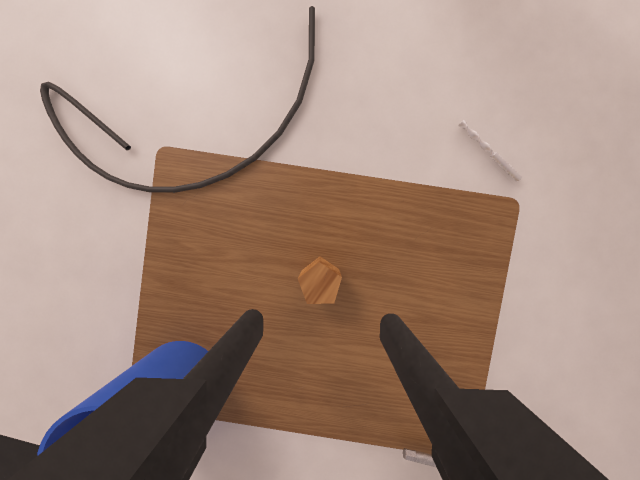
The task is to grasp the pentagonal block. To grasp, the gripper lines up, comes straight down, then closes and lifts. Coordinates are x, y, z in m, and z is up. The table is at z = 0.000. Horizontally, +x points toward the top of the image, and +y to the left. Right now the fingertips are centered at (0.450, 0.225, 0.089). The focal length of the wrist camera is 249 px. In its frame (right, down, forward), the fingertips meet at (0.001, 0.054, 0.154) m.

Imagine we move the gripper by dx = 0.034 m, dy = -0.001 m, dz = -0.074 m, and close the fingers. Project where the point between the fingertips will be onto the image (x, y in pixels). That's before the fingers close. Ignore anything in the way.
(323, 258)

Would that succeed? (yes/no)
no

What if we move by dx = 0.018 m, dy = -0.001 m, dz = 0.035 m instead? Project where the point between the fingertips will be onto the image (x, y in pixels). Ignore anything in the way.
(323, 321)

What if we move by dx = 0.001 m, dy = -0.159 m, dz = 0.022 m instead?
(626, 345)

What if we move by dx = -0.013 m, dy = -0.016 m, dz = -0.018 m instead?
(344, 335)

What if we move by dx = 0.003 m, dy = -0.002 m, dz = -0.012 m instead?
(324, 315)

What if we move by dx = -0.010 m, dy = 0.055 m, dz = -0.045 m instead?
(253, 317)

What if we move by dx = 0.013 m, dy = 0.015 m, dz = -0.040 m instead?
(302, 290)

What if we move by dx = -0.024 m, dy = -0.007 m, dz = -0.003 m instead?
(332, 363)

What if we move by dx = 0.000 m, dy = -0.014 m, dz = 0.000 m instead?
(344, 327)
